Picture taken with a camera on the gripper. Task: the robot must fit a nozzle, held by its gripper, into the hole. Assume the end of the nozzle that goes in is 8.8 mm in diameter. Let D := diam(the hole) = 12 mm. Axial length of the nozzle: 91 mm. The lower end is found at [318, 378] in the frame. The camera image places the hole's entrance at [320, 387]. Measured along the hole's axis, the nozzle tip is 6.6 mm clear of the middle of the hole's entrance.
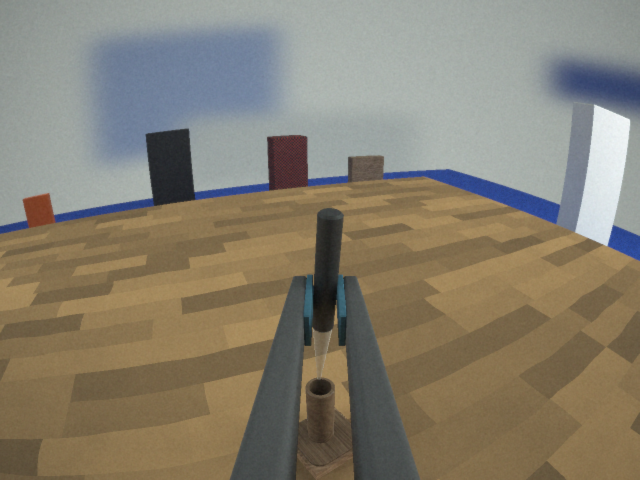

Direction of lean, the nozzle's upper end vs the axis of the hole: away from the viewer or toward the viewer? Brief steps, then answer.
If it were straight, the nozzle would be seen about 44° from end-on
It's seen about 40° from end-on
Its upper end leans 44 - 40 = 4° toward the viewer, so its lower end points away from the viewer
=> Toward
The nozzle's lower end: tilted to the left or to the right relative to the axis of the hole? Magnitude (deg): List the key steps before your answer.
Lower end at [318, 378]
50 mm back along its center line: [324, 303]
If it were straight, that would be at [317, 297]
The difference has a component of 6.4 px to the right
At about 2.34 px/mm, that's 6.4 / 2.34 = 2.7 mm
Its upper end leans asin(2.7 / 50) = 3° that way, so its lower end points to the left
=> Left, 3 deg
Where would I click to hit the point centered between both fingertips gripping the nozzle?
[324, 288]
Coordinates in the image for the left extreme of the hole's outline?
[308, 387]
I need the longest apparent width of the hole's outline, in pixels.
23 px
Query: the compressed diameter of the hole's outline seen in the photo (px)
16 px
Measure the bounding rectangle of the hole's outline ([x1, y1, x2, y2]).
[308, 379, 331, 395]
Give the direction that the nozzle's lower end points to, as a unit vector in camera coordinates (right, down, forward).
[-0.06, 0.89, 0.45]
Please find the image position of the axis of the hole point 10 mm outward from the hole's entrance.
[320, 373]
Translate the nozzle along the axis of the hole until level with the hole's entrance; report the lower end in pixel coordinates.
[319, 387]
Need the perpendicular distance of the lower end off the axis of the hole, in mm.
0.7 mm
